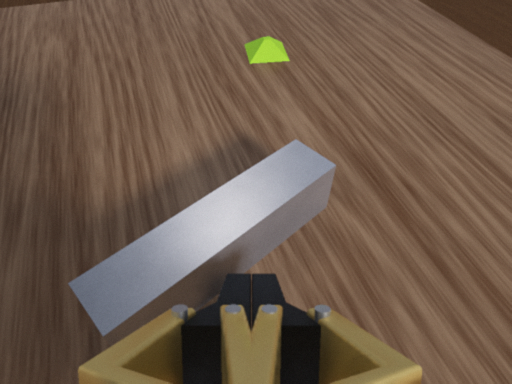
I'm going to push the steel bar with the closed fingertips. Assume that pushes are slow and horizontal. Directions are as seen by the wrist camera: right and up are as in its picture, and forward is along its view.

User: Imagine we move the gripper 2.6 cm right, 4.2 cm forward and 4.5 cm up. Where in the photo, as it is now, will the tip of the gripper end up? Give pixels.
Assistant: [305, 182]

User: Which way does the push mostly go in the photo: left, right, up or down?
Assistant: up

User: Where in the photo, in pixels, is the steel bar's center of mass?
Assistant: [222, 237]

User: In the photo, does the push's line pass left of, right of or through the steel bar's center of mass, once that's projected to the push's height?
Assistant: Right of it

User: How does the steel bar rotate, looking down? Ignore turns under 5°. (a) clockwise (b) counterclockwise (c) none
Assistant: b

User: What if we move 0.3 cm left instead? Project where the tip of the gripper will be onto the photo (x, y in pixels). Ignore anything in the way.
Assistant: [243, 302]

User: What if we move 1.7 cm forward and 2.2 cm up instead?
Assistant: [251, 237]
